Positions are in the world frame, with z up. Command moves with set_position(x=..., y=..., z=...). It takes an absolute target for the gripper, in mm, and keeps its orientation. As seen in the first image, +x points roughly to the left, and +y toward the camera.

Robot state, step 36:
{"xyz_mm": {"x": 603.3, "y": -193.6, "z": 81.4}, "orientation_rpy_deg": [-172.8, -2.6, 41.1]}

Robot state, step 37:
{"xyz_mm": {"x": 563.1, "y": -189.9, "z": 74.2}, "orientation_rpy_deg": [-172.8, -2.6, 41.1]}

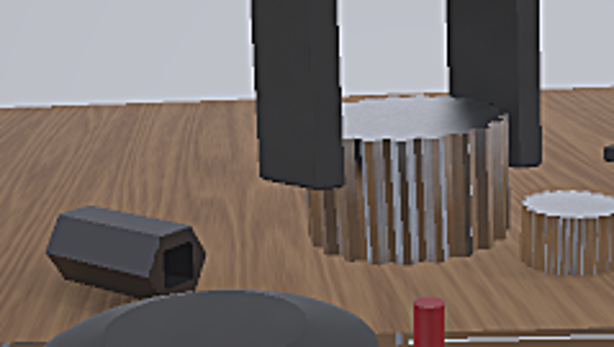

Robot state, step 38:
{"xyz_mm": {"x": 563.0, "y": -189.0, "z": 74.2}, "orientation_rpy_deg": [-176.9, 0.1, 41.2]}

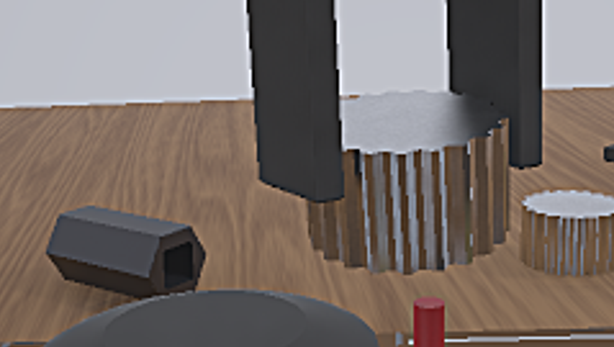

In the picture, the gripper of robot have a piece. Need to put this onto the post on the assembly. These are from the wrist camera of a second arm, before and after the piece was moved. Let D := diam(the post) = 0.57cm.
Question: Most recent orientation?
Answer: [-176.9, 0.1, 41.2]
